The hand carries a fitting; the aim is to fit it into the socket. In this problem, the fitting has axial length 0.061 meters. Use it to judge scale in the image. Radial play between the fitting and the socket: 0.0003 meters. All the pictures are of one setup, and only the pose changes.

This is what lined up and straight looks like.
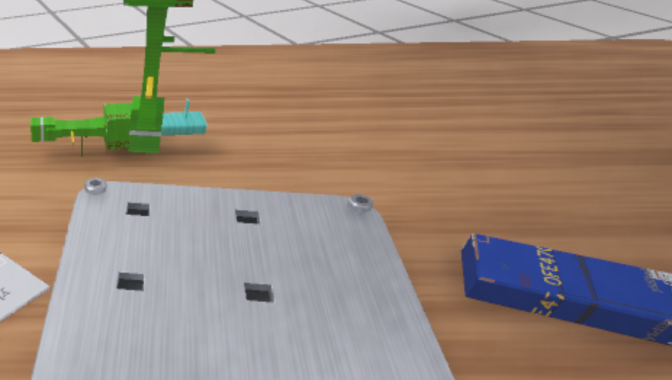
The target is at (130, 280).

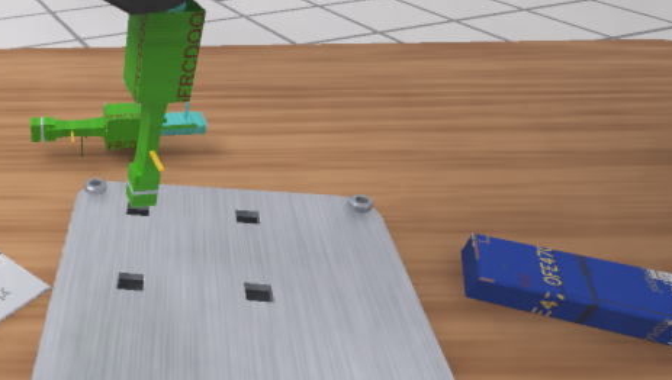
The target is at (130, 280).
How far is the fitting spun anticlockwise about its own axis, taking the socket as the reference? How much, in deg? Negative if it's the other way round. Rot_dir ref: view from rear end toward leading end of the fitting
18
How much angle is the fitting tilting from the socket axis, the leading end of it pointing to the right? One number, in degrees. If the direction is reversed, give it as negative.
-2
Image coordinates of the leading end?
(140, 200)

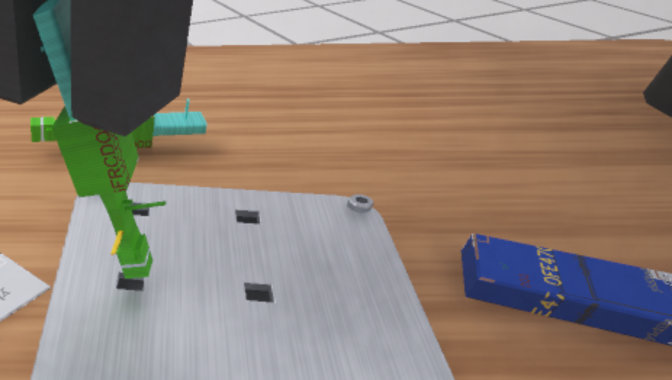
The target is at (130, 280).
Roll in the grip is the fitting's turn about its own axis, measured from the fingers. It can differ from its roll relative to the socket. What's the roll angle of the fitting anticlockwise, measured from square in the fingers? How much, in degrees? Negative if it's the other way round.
20
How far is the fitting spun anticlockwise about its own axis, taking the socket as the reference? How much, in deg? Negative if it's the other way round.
-8
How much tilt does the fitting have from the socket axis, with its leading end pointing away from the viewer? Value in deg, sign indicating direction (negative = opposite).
0
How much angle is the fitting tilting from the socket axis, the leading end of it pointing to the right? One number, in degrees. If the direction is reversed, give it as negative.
19
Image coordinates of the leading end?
(139, 270)

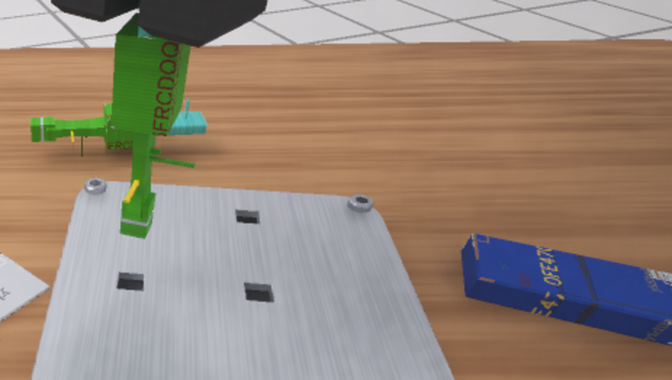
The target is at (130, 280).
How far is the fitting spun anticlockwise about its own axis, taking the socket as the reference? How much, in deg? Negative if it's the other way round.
-13
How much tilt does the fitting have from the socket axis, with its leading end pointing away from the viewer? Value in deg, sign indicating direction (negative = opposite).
0
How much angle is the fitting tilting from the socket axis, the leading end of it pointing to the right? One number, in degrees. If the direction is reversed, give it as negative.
0
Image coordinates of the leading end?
(136, 229)

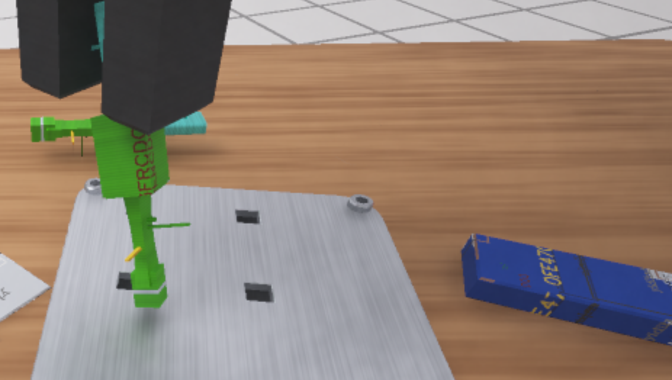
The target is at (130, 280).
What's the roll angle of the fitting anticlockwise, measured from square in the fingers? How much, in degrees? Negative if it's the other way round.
21
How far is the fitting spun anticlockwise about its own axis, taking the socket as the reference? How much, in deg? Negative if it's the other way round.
-15
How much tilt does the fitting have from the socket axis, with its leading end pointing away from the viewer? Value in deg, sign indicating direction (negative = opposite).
-20
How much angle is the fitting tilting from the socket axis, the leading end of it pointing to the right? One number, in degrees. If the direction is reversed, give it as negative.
13
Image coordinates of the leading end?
(151, 302)

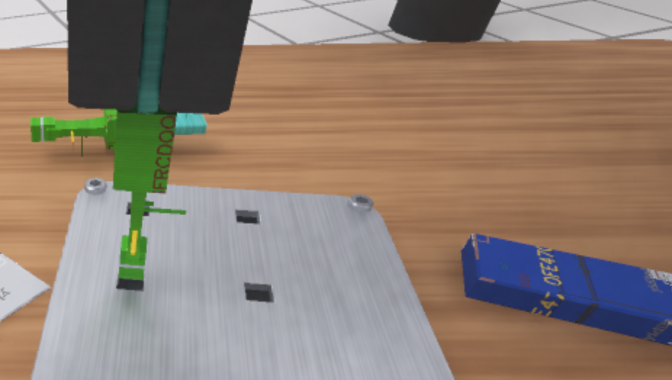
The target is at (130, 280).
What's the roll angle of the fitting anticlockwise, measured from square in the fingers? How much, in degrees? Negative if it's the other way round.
0
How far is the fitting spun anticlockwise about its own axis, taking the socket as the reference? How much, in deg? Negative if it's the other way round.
0
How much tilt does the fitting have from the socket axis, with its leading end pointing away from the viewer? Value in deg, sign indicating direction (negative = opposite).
0
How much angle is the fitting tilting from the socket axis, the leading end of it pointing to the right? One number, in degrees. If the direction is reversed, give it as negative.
0
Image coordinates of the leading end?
(131, 271)

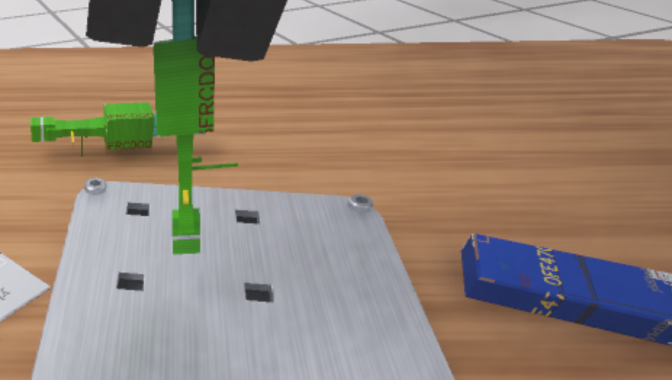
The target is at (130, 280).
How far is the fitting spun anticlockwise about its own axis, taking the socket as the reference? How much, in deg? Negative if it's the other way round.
0
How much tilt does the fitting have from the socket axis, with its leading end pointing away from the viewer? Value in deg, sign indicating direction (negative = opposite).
-15
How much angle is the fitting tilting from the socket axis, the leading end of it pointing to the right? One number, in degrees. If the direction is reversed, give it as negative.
10
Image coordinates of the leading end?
(186, 249)
